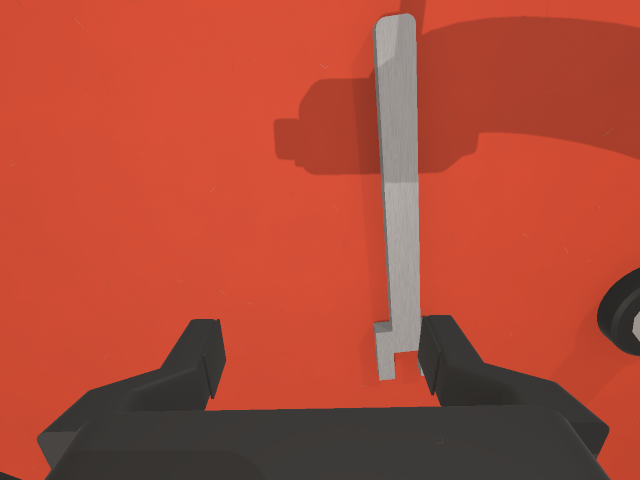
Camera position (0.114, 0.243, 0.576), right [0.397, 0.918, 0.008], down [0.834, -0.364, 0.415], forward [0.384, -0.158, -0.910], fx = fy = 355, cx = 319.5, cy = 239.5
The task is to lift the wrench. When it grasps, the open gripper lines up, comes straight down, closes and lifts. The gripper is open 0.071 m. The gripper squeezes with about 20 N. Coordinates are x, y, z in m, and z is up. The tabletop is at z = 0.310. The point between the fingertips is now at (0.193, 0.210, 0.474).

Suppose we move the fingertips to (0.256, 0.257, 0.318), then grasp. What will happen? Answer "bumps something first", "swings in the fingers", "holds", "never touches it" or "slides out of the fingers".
holds

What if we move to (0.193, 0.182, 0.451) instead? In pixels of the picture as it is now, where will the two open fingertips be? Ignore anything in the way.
(179, 325) and (343, 322)

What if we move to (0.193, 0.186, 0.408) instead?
(213, 272) and (344, 270)
